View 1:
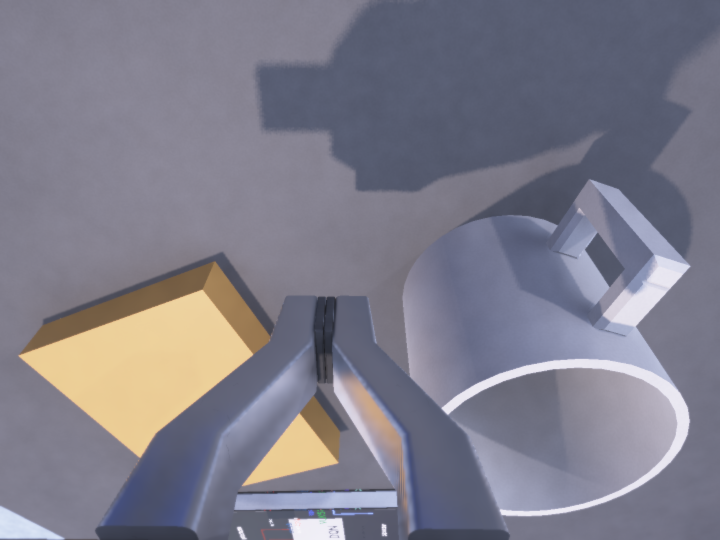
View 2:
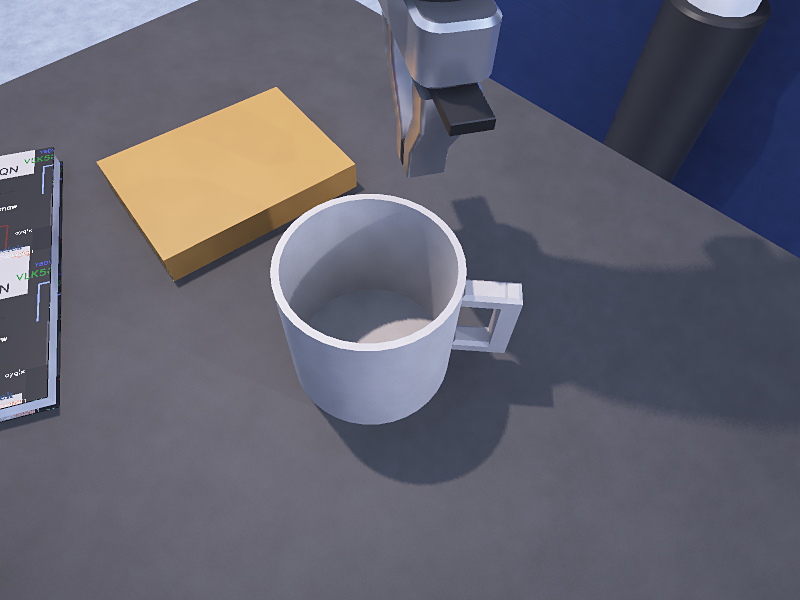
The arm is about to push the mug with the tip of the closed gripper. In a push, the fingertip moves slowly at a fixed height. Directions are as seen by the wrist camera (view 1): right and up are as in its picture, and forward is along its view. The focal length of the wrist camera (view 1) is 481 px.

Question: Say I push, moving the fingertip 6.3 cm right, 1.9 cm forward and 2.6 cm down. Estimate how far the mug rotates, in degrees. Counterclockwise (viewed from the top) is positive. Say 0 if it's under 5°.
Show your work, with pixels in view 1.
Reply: The push goes from [328, 323] to [518, 395].
In view 1, it goes mostly right.
The center of mass is at [519, 337]. Projected to the push's height, it's at [546, 408].
The push's line passes through the center of mass.
Pushing right, through the center of mass, slides it with almost no turn.
Answer: 0
